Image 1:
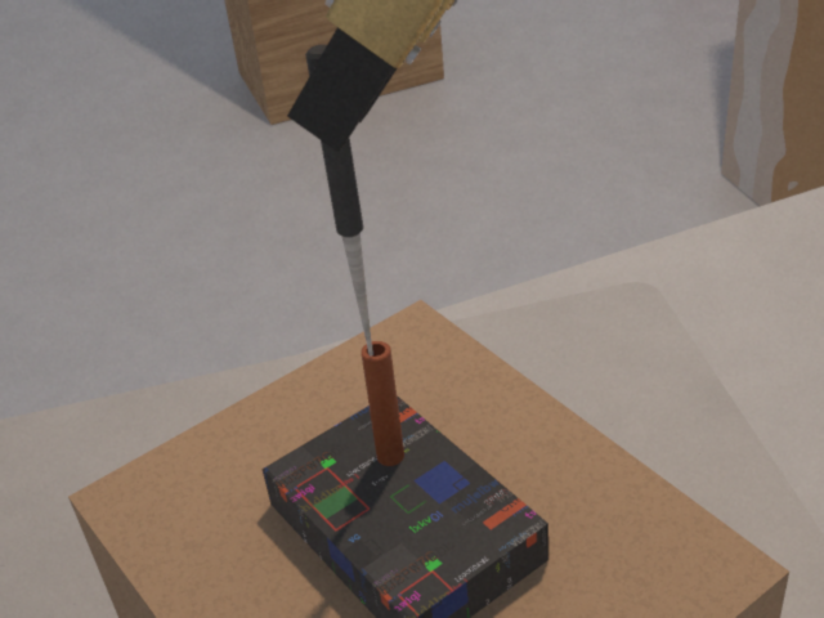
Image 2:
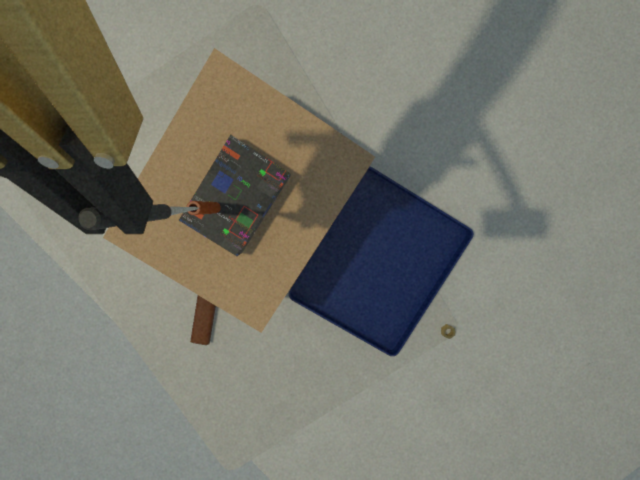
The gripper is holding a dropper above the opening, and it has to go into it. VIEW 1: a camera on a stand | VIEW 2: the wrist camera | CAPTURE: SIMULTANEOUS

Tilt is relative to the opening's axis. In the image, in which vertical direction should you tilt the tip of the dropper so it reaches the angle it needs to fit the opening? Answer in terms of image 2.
Down
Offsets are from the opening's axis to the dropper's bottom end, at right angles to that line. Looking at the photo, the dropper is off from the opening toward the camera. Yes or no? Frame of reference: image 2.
Yes
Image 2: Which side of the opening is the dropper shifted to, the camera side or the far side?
The camera side, 3.7 mm.
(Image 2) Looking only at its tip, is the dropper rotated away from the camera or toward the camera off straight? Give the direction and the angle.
Toward the camera, 2°
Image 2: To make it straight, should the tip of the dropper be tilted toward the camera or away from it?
The tip should be tilted 2° away from the camera.
